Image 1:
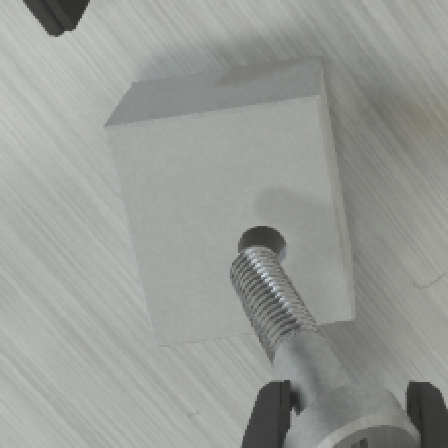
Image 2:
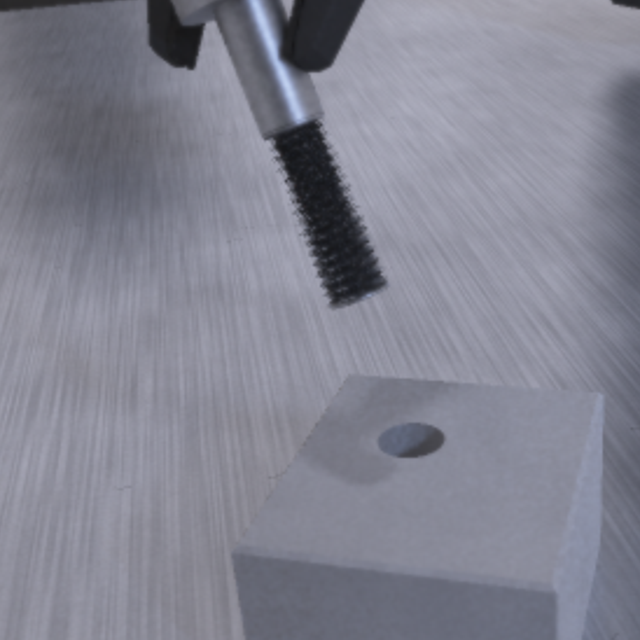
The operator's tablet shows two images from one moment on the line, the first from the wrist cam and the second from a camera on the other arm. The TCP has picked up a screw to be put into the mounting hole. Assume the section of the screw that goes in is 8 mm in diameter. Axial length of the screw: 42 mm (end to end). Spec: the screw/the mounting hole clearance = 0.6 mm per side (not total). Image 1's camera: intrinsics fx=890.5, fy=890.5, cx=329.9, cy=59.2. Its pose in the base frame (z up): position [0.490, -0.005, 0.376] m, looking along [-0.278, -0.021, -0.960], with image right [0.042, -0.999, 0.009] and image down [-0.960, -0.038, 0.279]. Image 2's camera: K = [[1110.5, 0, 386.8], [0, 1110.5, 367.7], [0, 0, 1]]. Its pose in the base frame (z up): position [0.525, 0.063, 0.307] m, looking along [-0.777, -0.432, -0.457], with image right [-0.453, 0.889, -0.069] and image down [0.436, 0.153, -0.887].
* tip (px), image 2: [359, 297]
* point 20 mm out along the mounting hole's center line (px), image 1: [254, 308]
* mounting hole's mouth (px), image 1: [262, 248]
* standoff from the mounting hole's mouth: 26 mm
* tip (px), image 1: [252, 267]
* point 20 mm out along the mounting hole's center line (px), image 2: [401, 306]
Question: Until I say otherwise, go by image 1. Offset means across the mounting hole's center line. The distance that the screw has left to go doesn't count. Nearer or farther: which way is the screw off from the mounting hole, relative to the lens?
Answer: Nearer
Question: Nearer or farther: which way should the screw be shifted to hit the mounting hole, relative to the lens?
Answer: Farther
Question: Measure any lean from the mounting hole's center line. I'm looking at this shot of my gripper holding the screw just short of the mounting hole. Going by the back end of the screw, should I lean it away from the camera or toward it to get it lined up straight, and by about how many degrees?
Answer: Toward the camera, 3°
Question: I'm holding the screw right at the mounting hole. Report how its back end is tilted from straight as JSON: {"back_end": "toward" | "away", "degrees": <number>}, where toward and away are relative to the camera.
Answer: {"back_end": "away", "degrees": 3}
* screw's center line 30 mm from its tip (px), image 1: [325, 401]
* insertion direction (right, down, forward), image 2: [0.07, 0.89, 0.46]
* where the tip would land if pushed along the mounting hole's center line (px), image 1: [263, 195]
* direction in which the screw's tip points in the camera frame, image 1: [-0.37, -0.36, 0.86]
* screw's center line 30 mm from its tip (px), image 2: [264, 51]
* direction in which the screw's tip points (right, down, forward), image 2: [0.35, 0.91, 0.19]
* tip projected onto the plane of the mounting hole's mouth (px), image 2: [375, 480]
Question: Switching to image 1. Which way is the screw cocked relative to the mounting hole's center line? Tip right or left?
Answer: left
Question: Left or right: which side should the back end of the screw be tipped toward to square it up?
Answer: Left
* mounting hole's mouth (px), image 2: [411, 440]
